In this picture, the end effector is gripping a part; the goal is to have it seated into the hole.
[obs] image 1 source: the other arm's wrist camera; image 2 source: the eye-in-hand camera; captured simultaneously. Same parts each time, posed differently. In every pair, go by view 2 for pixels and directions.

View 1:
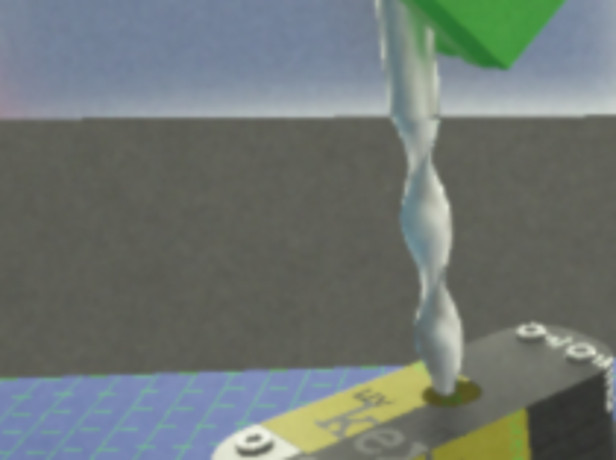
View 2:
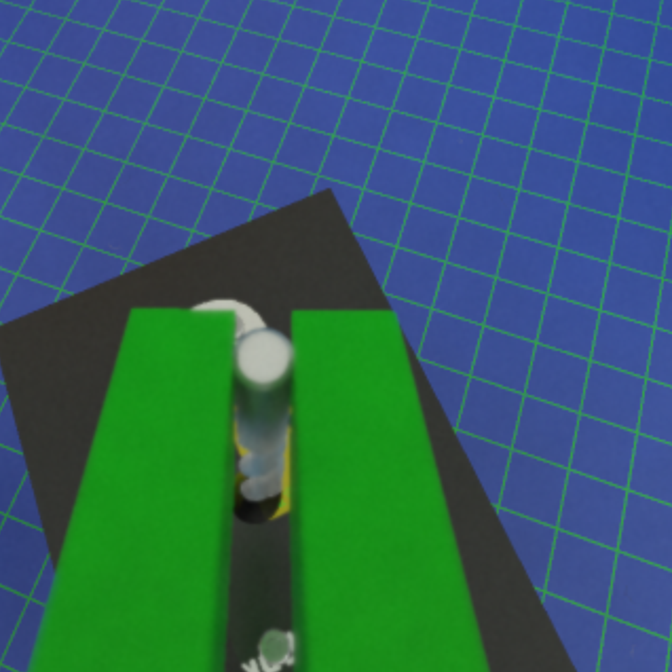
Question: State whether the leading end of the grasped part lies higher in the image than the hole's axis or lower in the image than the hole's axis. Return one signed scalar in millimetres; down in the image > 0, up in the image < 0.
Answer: -0.8
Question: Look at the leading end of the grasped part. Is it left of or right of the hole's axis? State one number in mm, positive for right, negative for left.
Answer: 0.9
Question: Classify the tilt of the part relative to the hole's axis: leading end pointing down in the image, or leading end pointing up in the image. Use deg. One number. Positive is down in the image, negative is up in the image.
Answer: -2
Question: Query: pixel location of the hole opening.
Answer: [255, 494]
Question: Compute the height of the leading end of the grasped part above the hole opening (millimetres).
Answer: 0.7

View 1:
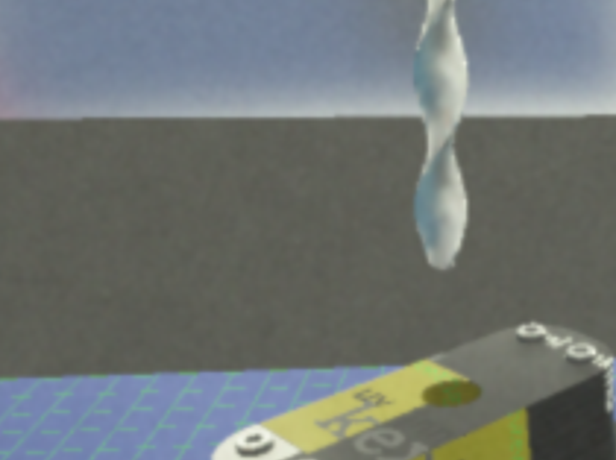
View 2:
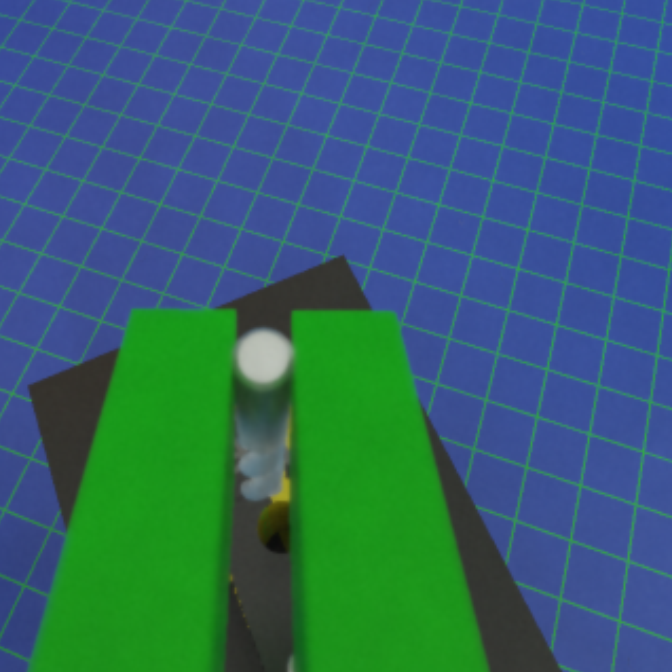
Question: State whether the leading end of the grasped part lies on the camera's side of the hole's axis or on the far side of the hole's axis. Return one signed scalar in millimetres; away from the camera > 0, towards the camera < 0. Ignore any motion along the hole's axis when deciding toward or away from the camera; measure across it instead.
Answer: 0.4
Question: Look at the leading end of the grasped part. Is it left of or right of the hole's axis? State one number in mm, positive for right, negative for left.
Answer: -1.8
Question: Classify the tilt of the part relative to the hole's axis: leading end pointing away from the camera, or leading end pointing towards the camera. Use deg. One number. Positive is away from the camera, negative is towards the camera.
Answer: 8
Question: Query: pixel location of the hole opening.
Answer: [282, 526]
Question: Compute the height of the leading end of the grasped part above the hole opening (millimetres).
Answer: 17.9

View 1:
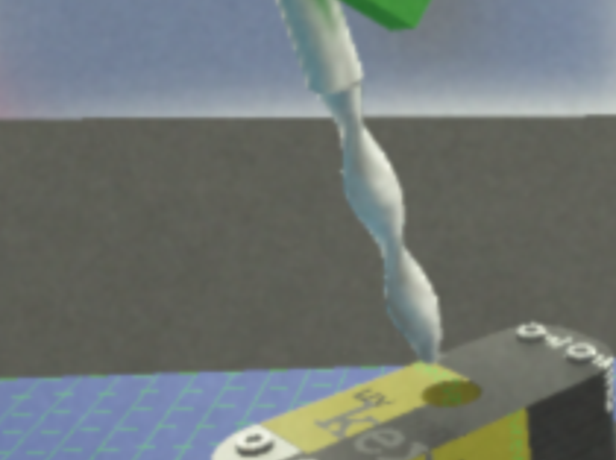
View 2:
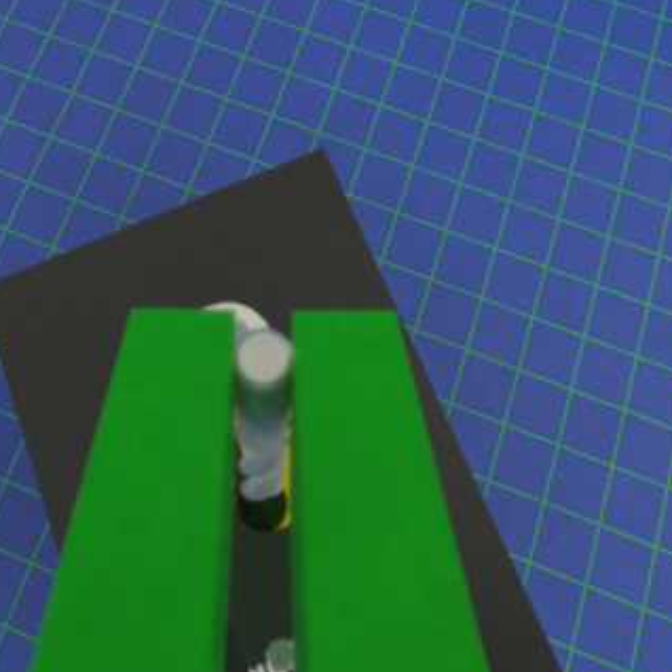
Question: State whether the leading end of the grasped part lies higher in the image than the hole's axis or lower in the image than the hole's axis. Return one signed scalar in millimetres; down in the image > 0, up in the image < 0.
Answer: -2.3
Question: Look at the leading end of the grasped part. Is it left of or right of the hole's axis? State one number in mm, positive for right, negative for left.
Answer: 0.0
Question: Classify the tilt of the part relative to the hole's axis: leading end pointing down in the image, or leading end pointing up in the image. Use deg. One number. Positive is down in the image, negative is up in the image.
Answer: 10
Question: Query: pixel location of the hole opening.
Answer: [261, 505]
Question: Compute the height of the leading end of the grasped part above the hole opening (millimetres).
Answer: 5.8

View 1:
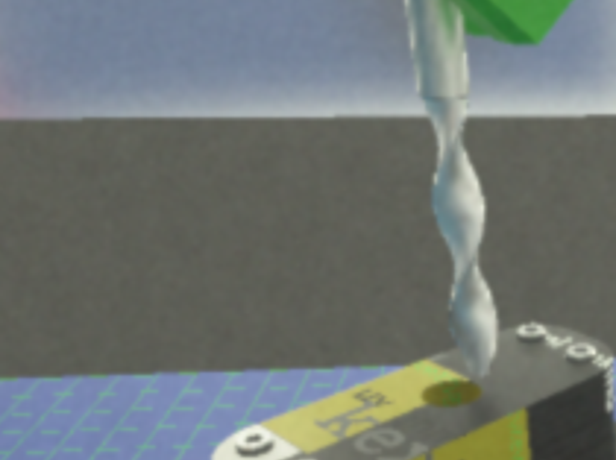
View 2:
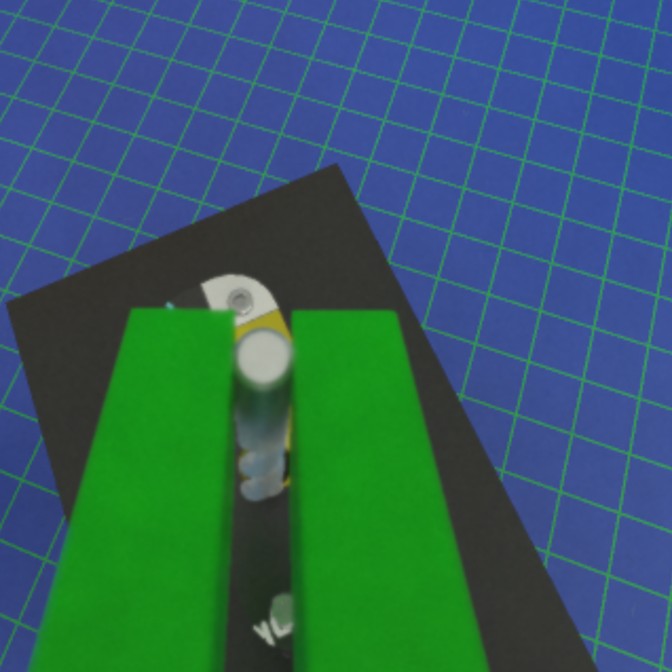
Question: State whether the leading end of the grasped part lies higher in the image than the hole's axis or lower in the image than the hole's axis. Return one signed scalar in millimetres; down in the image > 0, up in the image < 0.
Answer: 3.6
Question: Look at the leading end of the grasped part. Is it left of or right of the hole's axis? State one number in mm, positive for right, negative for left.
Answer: -0.3
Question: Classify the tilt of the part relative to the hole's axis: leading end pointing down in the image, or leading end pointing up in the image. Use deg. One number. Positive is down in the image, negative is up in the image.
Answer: 0
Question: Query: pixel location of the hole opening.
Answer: [265, 464]
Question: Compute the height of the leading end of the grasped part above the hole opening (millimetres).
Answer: 2.8

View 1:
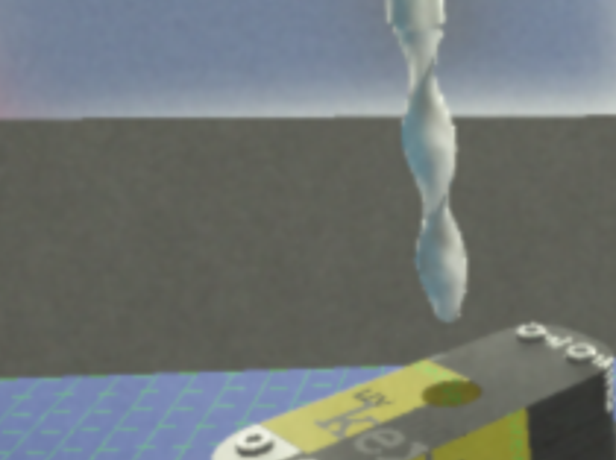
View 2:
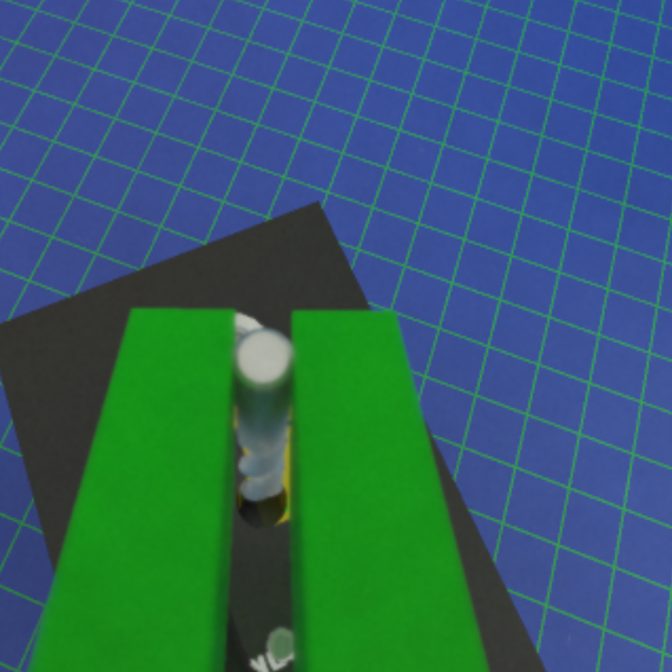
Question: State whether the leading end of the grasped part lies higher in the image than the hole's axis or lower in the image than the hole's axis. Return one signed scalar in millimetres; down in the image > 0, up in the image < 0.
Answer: 0.4
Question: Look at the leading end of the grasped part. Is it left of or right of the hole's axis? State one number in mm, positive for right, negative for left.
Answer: -0.2
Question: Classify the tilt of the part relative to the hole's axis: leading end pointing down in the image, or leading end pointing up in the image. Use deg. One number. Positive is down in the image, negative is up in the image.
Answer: 0
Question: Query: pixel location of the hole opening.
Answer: [262, 500]
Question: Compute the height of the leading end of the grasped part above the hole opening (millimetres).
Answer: 10.9

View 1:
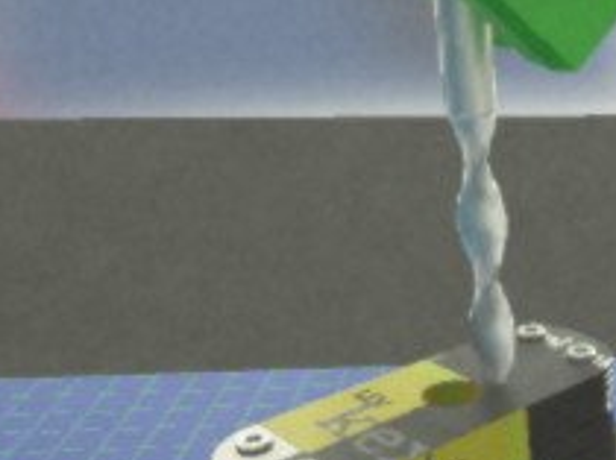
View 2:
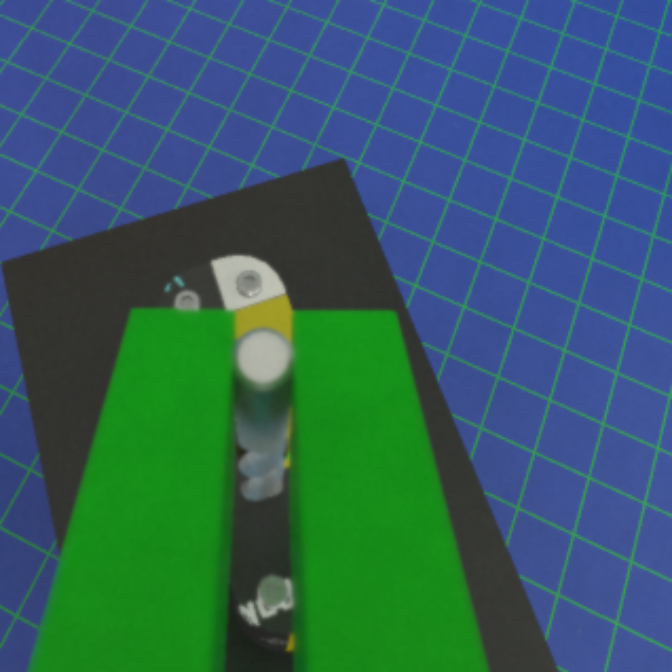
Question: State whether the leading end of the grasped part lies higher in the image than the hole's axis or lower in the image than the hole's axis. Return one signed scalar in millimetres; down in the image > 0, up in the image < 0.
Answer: 5.7
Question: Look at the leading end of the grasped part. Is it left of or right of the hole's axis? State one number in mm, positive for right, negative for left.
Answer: -0.1
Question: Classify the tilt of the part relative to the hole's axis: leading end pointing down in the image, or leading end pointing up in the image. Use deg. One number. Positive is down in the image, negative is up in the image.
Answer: 0
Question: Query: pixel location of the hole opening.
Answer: [262, 445]
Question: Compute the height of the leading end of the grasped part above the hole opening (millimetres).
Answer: 1.3
